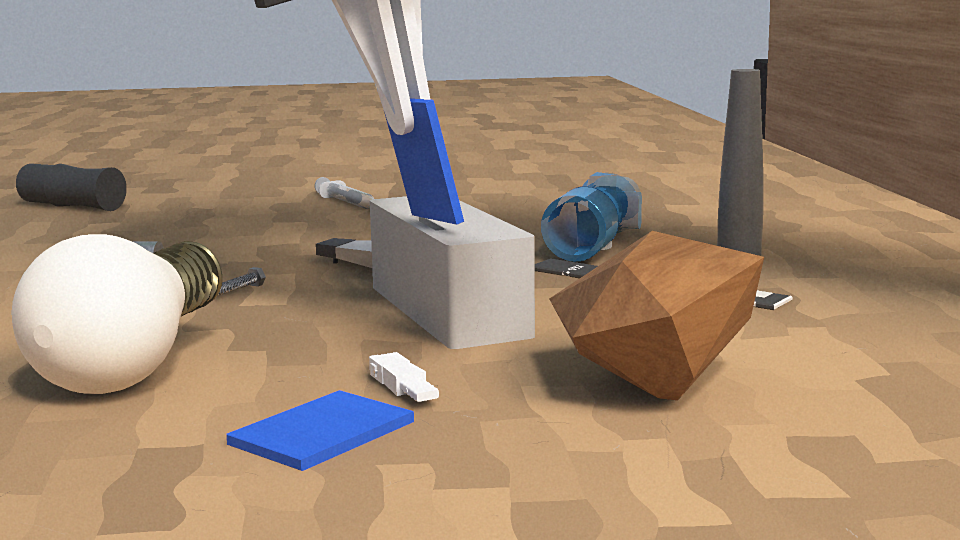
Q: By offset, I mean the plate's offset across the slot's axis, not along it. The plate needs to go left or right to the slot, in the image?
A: Left
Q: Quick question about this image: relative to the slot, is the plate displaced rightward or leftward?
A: It's displaced rightward.
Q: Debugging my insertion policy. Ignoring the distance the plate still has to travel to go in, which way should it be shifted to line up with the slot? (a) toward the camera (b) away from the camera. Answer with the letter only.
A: b
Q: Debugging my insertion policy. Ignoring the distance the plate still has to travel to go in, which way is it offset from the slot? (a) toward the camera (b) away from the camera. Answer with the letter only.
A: a
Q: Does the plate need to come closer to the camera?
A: No.
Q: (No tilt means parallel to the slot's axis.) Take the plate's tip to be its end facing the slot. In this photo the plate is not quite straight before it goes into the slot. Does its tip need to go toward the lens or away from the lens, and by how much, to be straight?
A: Toward the lens, 5°
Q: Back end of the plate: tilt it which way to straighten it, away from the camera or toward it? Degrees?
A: Away from the camera, 5°
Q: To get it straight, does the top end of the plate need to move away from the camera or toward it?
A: Away
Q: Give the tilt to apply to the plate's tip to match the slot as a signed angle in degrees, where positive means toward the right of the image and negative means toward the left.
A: -13°
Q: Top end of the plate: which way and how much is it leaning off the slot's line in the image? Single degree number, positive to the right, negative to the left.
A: -13°
